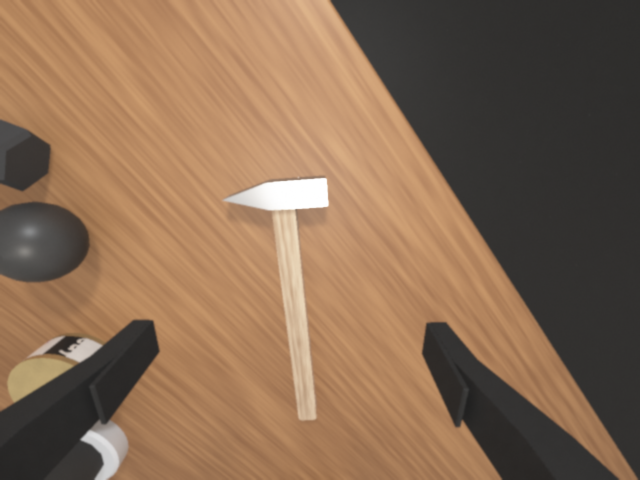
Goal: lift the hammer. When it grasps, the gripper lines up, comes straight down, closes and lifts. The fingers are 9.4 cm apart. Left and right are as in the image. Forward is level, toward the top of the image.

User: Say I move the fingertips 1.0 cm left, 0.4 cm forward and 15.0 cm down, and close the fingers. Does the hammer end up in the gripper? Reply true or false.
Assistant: true

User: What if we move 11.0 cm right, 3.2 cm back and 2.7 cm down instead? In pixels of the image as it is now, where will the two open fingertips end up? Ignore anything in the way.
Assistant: (431, 357) and (630, 358)

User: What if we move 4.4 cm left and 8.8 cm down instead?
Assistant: (159, 246) and (309, 248)

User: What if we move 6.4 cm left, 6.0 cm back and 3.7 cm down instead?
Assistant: (93, 384) and (268, 385)

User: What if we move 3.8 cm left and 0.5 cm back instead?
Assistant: (52, 346) and (315, 348)

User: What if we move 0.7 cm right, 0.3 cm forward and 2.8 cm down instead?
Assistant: (204, 288) and (419, 290)

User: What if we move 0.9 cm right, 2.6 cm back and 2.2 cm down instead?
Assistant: (212, 353) and (421, 355)
